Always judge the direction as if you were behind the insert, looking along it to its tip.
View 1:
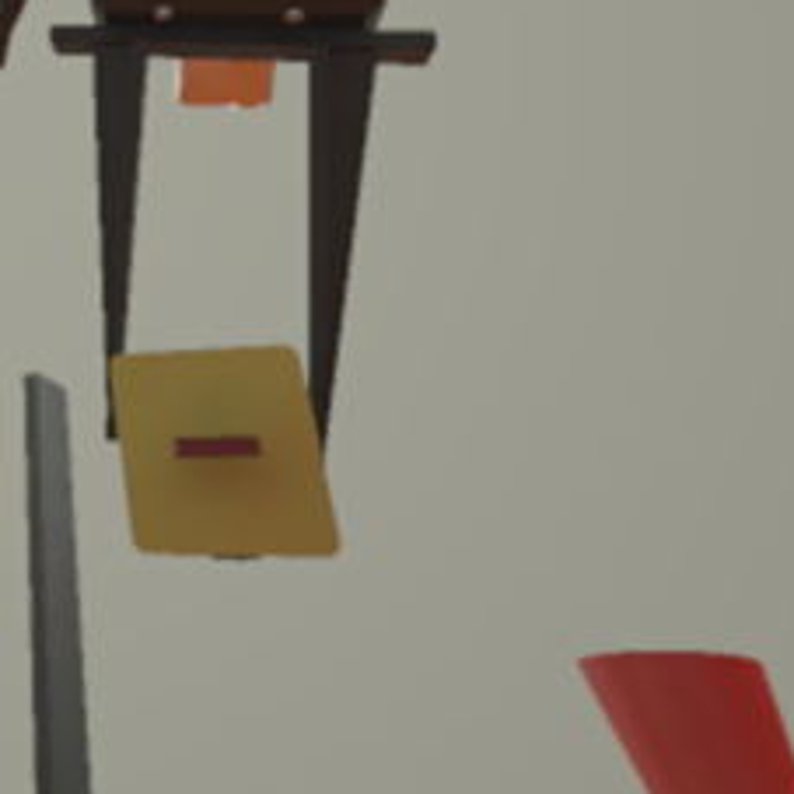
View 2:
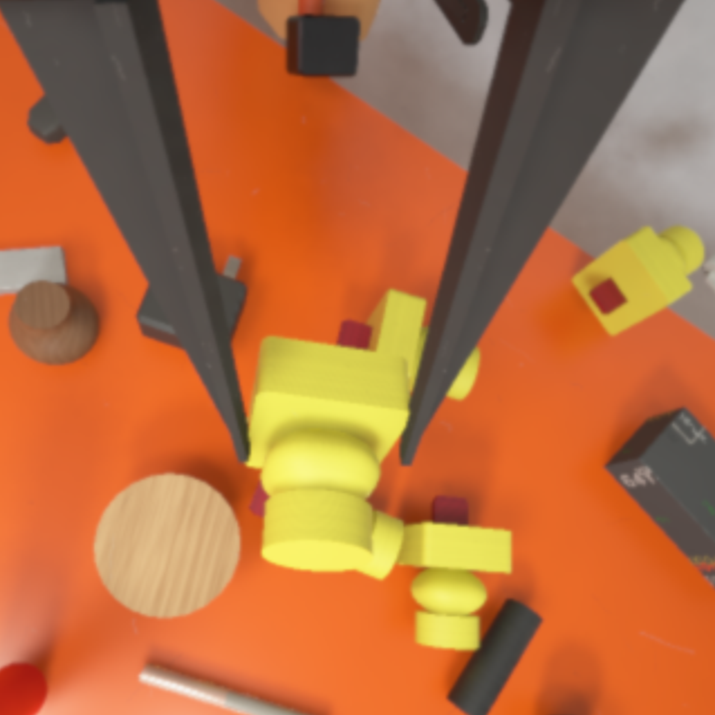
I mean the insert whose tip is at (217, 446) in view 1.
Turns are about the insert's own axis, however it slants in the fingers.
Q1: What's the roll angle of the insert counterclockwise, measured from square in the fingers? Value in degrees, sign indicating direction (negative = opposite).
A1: -12
